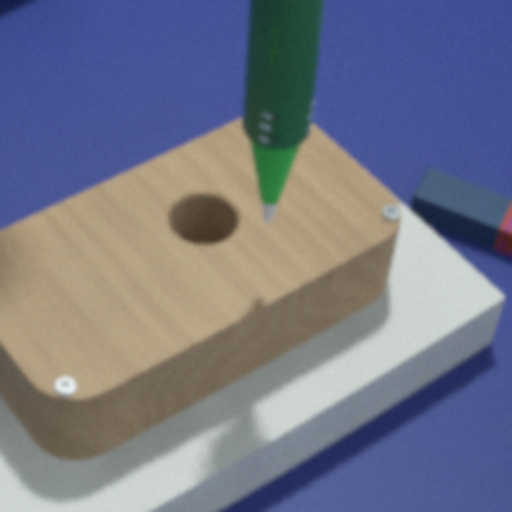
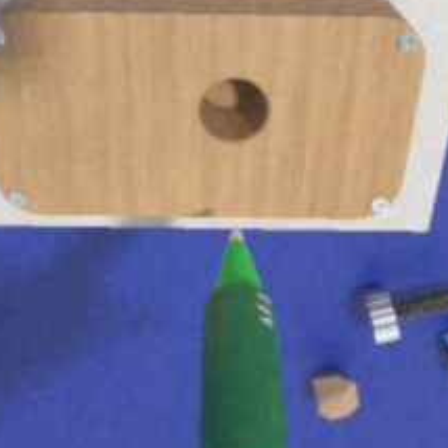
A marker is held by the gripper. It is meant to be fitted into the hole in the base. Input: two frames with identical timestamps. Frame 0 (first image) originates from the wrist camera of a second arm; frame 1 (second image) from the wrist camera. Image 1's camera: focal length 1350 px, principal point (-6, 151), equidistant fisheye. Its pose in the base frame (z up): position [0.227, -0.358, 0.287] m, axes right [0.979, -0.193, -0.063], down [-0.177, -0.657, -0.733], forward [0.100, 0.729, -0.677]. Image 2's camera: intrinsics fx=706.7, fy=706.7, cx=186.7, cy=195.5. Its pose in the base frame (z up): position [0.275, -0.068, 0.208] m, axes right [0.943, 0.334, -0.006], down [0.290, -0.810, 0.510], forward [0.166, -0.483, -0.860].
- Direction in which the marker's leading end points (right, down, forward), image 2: [0.04, -0.53, 0.85]
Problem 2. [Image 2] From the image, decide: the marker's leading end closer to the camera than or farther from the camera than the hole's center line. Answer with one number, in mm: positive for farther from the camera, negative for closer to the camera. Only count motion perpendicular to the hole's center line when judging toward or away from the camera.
+23.0
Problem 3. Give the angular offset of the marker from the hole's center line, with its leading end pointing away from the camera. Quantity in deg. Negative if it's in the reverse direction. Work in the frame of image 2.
-1
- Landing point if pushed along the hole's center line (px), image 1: (261, 273)
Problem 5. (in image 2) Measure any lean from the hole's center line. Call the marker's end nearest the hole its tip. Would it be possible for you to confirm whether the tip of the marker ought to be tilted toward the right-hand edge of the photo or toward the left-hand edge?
It ought to be tilted toward the left-hand edge.
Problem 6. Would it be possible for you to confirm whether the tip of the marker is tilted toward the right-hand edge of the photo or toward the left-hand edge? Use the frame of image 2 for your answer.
It is tilted toward the right-hand edge.
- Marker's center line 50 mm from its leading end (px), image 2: (241, 380)
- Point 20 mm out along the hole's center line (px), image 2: (238, 147)
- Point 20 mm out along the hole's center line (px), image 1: (207, 159)
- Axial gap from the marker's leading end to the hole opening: 18.3 mm
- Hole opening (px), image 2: (233, 111)
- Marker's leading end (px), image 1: (267, 220)
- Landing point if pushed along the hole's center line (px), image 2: (232, 191)
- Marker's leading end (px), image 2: (235, 228)
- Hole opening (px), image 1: (203, 217)
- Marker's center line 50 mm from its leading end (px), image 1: (282, 57)
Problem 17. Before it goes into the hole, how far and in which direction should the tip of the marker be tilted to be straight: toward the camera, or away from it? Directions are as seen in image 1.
2° toward the camera
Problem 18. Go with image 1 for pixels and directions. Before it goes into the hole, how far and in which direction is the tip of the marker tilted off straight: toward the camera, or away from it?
2° away from the camera
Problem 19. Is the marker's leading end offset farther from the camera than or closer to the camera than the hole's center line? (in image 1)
Closer
